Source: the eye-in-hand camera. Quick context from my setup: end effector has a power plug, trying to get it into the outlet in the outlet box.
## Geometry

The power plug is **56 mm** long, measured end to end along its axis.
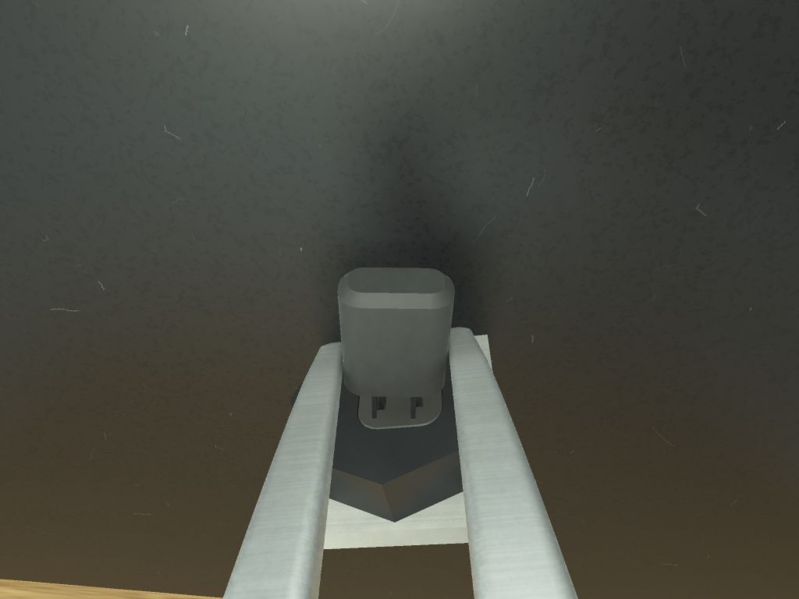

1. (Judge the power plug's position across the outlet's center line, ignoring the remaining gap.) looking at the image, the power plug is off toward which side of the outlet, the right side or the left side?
the left side
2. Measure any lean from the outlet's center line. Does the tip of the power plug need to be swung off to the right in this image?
Yes.
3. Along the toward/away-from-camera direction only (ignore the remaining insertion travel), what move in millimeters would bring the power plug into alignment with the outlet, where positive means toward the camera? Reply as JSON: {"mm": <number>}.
{"mm": -5.7}
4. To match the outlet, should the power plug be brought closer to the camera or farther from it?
Farther
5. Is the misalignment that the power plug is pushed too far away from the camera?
No
